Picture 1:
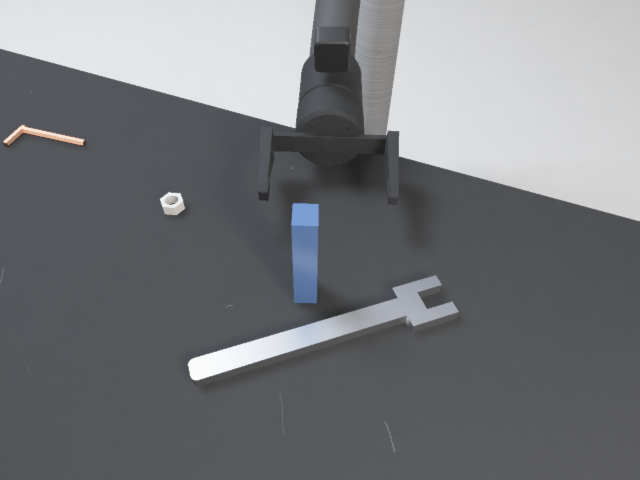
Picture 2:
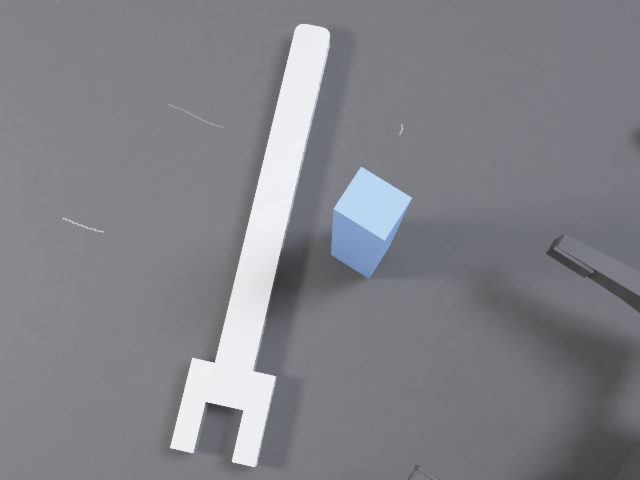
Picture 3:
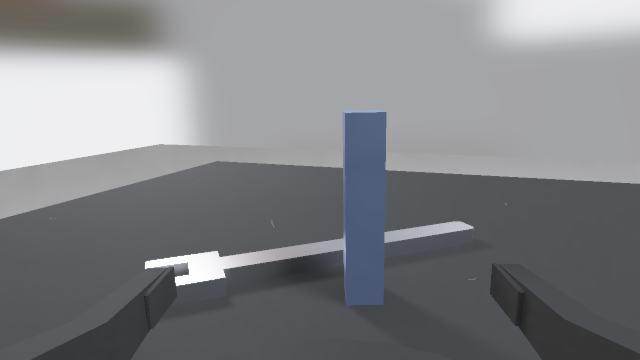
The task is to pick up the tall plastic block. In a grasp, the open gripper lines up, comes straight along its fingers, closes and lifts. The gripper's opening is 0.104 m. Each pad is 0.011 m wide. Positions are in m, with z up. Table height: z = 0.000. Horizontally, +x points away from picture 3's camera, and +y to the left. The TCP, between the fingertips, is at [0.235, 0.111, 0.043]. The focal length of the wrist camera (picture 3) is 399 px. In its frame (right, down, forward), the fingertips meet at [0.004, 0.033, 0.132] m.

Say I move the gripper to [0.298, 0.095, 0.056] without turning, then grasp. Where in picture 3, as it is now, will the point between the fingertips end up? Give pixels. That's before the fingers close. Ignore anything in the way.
[361, 193]

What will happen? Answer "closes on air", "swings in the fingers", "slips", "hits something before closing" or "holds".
holds

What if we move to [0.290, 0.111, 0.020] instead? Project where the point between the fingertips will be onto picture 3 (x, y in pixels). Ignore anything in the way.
[329, 272]

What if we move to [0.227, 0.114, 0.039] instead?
[324, 303]

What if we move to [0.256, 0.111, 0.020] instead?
[331, 309]

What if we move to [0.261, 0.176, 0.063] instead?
[161, 203]

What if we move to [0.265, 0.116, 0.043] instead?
[318, 246]

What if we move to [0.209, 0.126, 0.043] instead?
[280, 324]
